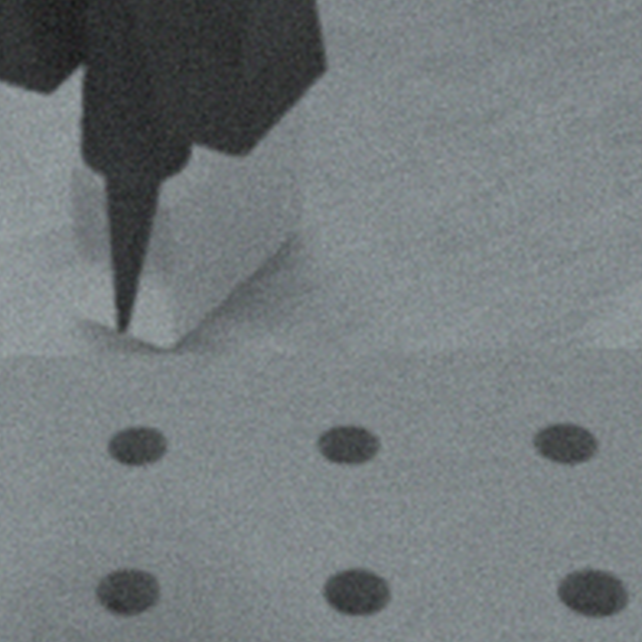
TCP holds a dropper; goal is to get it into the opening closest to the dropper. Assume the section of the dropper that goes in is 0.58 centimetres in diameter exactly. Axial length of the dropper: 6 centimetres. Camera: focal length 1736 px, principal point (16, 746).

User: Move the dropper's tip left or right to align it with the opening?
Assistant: right
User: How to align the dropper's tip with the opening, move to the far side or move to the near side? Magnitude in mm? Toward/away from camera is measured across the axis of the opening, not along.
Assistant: 0.4 mm to the near side
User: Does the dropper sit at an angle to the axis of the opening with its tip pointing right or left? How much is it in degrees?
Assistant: 5° left
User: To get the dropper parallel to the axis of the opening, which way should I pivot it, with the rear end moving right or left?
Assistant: left
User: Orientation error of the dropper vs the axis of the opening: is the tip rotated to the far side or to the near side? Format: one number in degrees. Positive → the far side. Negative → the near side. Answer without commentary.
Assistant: 5
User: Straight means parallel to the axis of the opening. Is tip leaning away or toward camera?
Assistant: away
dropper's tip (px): (122, 329)
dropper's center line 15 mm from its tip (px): (132, 198)
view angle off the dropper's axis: 50°
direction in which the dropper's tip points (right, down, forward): [-0.01, 0.59, 0.81]
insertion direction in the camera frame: [0.08, 0.65, 0.75]
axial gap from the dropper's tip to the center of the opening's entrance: 14.2 mm
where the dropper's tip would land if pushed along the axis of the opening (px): (127, 444)
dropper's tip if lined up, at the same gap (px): (133, 331)
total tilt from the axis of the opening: 7°
